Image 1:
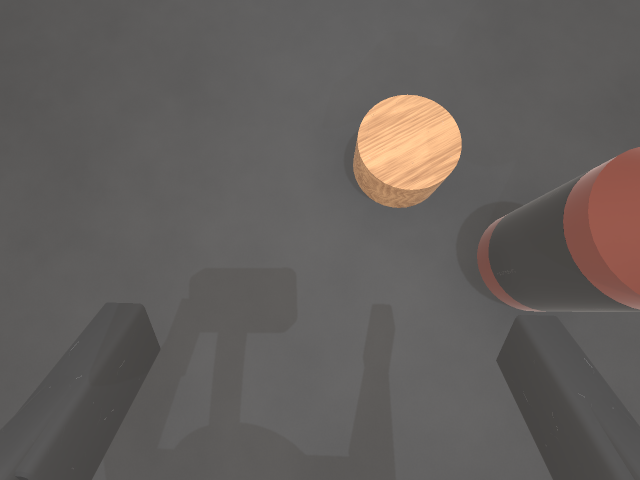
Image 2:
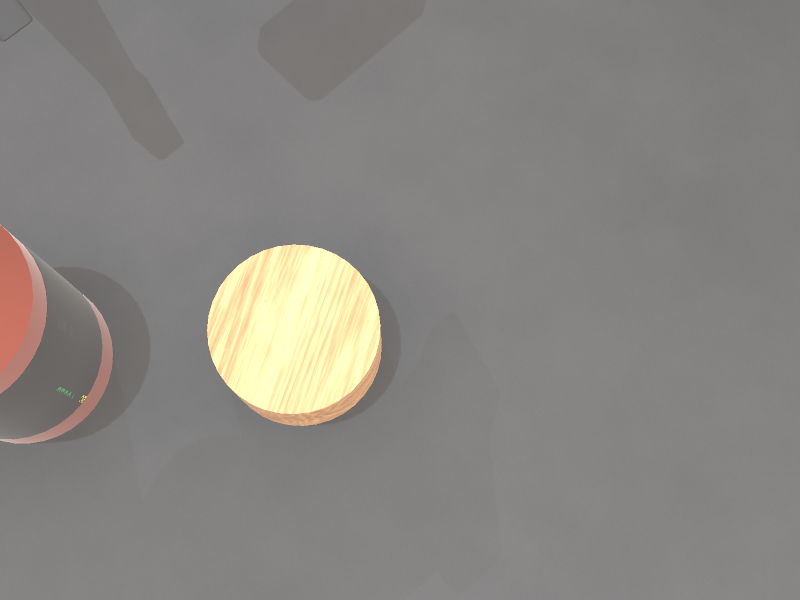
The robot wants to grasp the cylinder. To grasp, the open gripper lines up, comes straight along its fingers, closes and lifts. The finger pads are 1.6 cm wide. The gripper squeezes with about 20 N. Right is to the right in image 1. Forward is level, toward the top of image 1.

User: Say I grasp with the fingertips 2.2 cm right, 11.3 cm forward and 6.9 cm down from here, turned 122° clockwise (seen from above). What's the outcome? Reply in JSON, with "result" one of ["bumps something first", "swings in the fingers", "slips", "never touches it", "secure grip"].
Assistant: {"result": "never touches it"}
